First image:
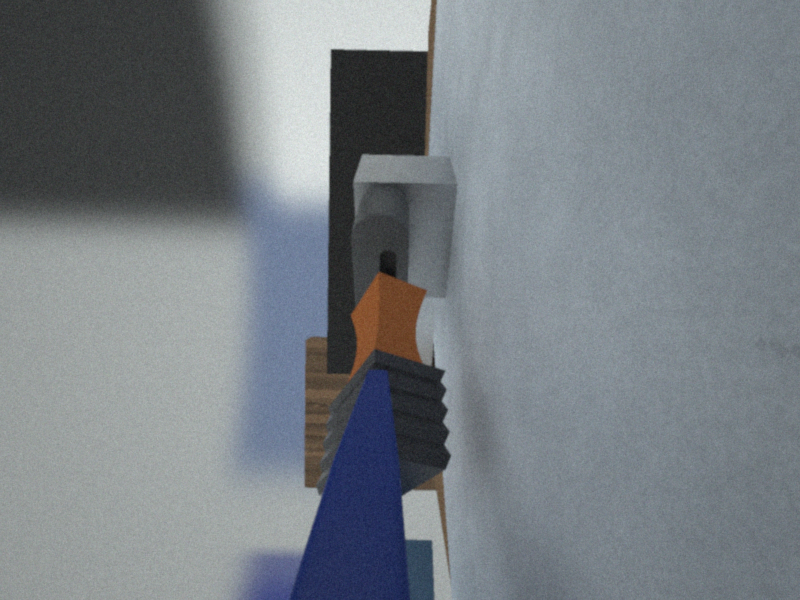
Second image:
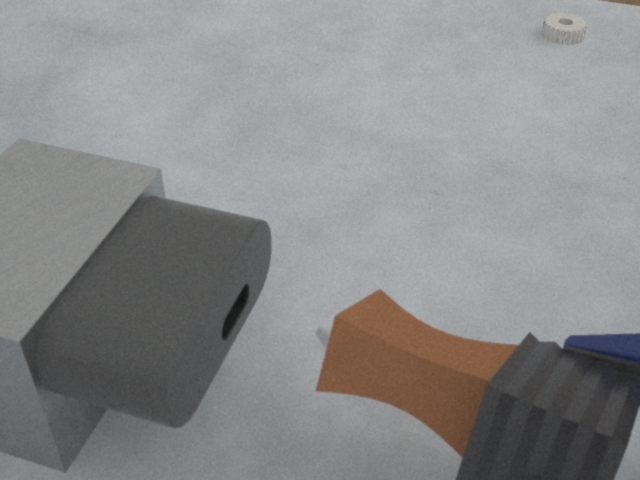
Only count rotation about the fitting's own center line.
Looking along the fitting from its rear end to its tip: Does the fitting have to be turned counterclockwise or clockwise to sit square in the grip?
Counterclockwise
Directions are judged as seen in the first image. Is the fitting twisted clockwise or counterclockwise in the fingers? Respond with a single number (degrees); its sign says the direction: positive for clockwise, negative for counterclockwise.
26
